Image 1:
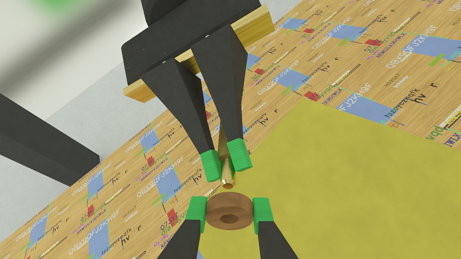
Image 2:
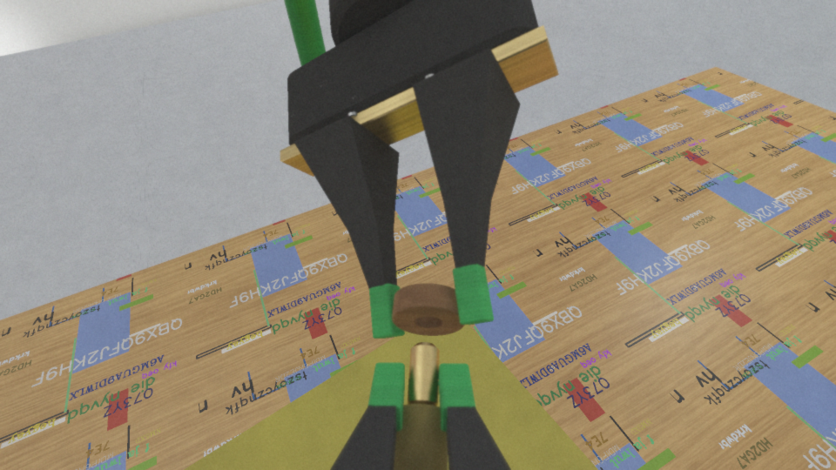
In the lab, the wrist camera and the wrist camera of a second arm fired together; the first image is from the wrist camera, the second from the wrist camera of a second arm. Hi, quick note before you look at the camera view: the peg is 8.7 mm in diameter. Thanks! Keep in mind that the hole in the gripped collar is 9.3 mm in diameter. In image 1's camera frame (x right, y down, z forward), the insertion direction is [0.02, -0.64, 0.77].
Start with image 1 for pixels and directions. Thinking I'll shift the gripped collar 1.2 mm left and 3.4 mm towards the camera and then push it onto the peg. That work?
Yes. It's already straight, so go ahead.
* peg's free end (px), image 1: (227, 186)
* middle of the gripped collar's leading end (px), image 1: (229, 204)
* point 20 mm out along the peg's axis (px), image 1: (226, 221)
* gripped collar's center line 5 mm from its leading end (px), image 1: (229, 213)
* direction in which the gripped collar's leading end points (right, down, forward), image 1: [0.02, -0.64, 0.77]
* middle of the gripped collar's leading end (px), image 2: (428, 322)
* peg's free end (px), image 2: (425, 345)
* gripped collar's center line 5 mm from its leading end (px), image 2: (429, 308)
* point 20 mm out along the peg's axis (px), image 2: (428, 286)
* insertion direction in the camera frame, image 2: [-0.06, 0.81, -0.58]
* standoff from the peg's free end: 8.9 mm
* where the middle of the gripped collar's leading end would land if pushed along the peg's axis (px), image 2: (427, 349)
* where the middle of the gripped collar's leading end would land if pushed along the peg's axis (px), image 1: (230, 189)
